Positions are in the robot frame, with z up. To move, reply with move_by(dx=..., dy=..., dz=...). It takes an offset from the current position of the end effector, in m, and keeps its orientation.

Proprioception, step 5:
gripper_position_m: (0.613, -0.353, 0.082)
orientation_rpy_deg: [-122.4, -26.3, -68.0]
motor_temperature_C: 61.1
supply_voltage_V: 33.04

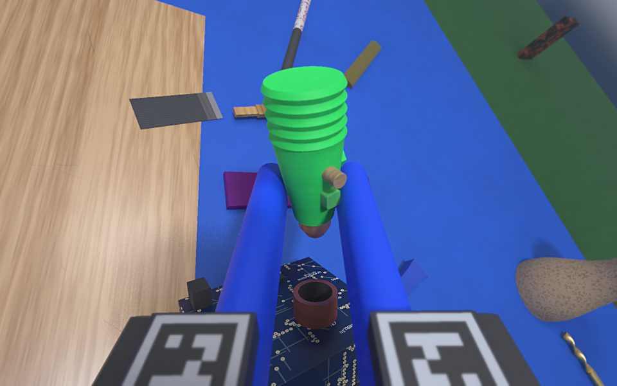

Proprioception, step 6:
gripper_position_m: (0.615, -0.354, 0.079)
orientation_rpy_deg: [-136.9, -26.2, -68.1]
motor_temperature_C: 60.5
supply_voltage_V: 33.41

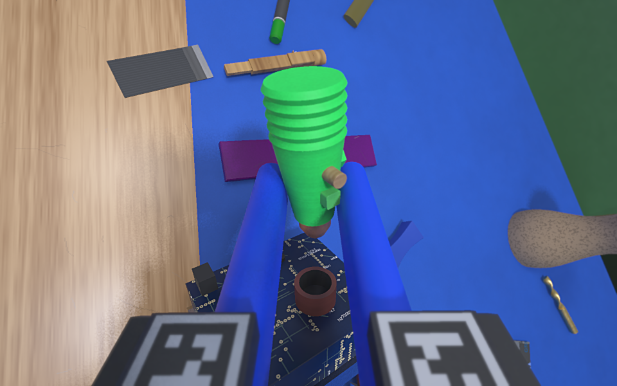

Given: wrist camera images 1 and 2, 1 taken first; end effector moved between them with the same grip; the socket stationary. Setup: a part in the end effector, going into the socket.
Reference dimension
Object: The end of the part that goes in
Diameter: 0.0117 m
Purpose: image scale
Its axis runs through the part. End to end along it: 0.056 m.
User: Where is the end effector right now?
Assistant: (0.615, -0.354, 0.079)
